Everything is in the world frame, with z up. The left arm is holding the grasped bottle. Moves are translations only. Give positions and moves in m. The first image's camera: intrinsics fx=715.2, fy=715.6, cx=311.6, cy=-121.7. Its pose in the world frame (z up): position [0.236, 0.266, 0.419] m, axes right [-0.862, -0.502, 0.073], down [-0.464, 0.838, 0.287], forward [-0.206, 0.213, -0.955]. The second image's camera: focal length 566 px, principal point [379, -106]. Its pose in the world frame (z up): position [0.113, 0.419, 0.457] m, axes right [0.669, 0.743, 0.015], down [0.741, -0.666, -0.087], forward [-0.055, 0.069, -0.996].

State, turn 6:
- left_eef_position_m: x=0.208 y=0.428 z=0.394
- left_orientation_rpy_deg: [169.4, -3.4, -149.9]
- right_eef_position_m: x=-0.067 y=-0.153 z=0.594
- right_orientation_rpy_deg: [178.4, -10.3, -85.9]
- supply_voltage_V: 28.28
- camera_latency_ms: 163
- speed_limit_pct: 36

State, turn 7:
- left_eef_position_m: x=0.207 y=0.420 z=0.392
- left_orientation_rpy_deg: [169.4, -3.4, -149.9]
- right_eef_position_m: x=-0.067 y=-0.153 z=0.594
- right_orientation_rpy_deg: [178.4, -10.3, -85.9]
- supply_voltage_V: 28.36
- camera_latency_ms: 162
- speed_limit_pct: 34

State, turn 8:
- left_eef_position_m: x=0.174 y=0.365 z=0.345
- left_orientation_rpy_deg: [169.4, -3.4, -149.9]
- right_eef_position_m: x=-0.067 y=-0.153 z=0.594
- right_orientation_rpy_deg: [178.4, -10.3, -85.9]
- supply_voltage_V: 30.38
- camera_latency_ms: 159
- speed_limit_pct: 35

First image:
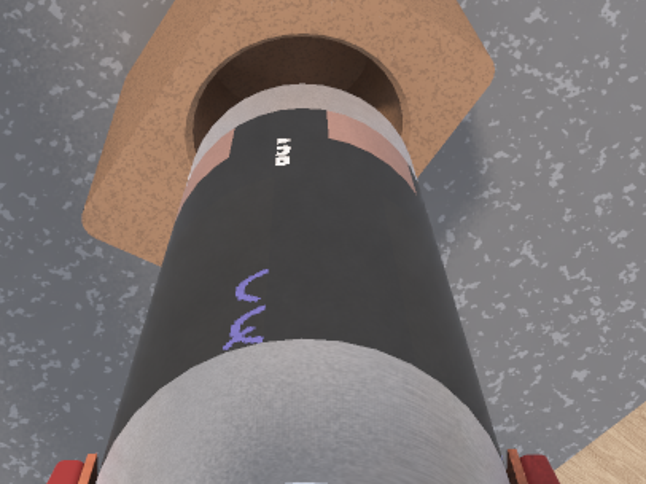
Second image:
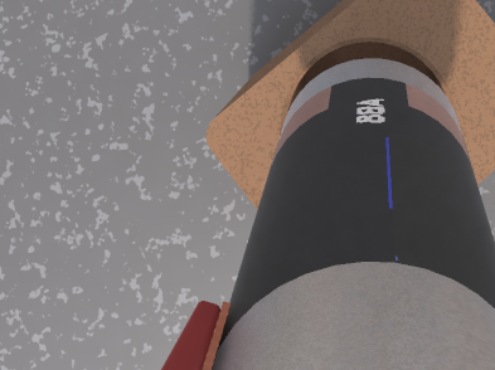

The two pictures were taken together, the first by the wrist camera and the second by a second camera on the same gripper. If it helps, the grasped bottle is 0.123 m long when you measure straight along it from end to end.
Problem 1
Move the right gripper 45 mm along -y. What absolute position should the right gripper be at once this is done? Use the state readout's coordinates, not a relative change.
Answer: x=-0.067 y=-0.198 z=0.594

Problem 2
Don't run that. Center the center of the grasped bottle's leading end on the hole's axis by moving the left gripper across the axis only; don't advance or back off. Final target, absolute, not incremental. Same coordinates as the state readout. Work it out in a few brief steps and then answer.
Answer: Now at x=0.174 y=0.365 z=0.345
Move by x=0.001 y=-0.002 z=0.000
x: 0.174 + 0.001 = 0.175
y: 0.365 - 0.002 = 0.363
z: 0.345 + 0.000 = 0.345
Answer: x=0.175 y=0.363 z=0.345

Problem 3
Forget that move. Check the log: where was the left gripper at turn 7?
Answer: x=0.207 y=0.420 z=0.392
